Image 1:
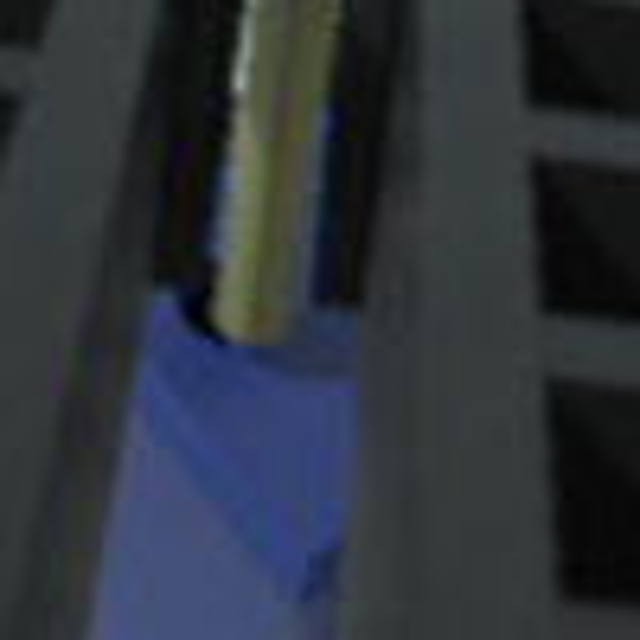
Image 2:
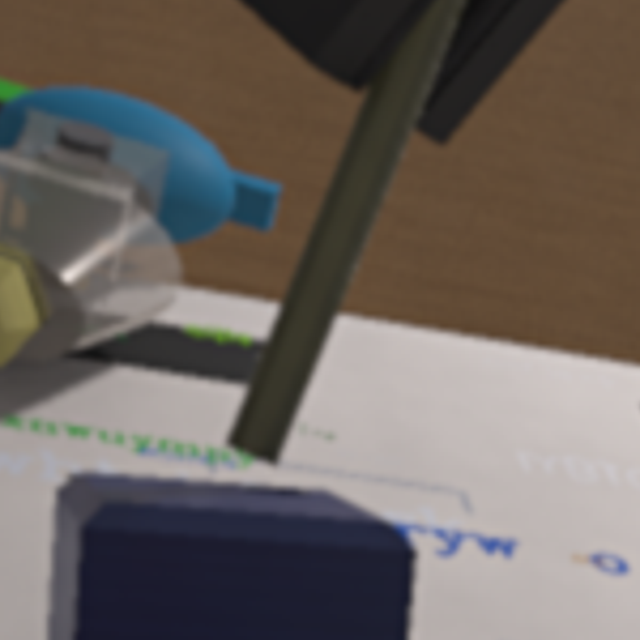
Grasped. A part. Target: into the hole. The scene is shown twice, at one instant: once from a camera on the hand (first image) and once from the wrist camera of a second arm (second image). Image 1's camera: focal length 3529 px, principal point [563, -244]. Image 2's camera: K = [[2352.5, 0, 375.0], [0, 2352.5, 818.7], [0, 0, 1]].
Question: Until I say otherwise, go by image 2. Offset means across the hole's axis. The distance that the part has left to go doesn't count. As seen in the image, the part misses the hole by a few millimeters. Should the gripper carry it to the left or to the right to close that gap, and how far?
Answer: To the right, 2.1 mm
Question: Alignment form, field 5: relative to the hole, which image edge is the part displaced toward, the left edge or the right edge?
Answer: Left edge
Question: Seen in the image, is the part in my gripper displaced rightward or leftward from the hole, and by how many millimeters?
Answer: Leftward, 2.1 mm
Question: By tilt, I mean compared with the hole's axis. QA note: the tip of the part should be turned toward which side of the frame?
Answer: Right
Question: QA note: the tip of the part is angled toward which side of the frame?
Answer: Left
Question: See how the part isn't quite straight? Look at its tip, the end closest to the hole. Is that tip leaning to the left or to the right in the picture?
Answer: Left
